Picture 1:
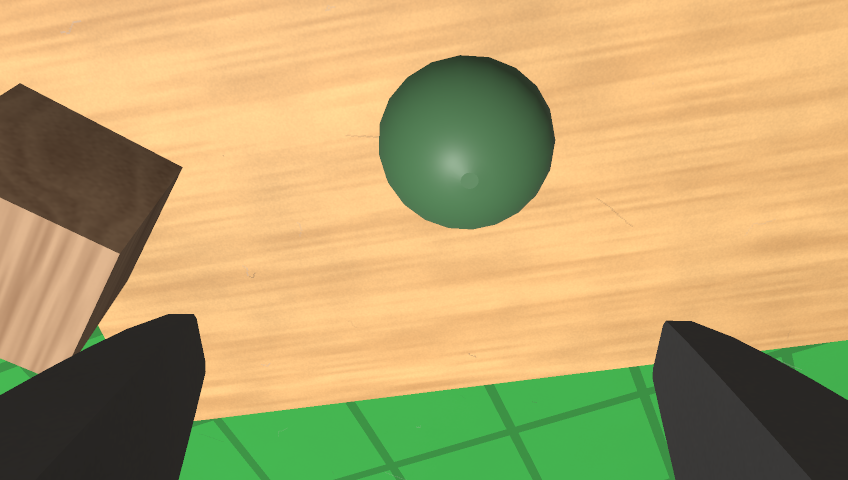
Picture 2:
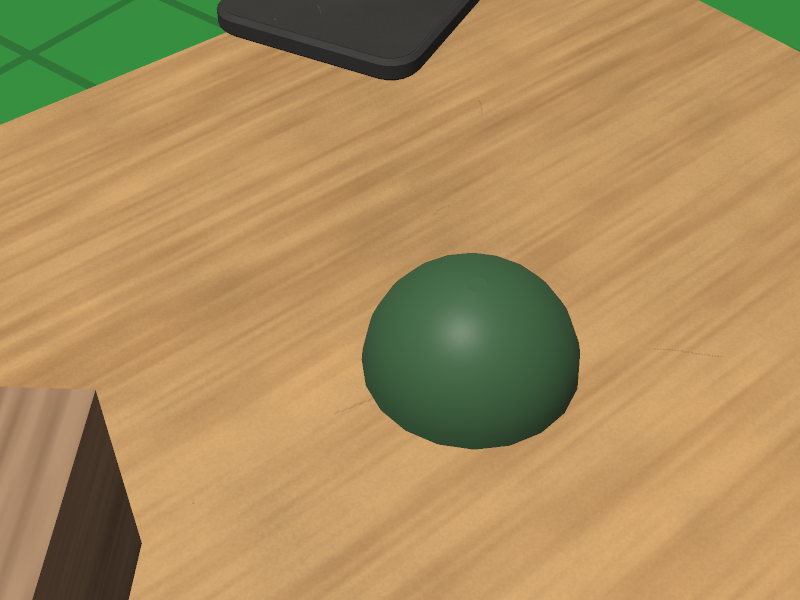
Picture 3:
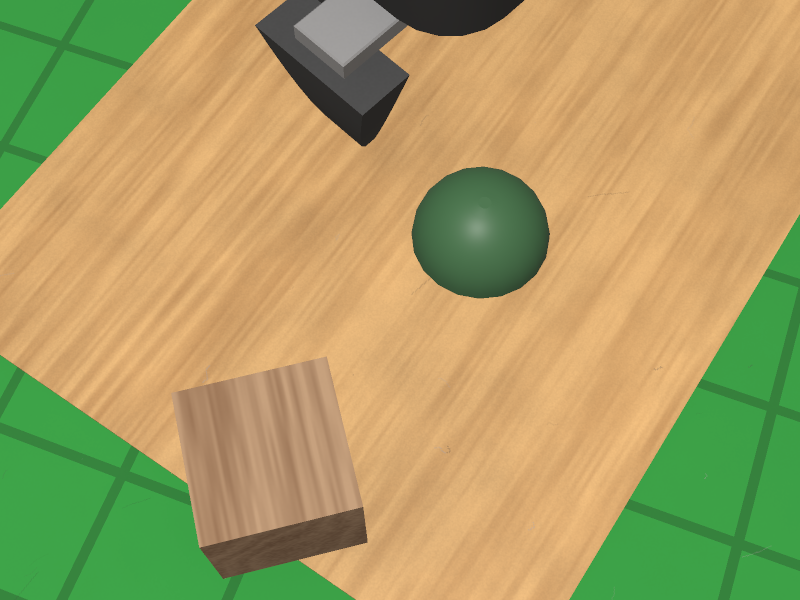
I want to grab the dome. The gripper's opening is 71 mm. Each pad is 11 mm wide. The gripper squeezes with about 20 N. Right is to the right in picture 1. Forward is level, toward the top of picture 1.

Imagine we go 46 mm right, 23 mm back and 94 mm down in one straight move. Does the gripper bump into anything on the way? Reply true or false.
true
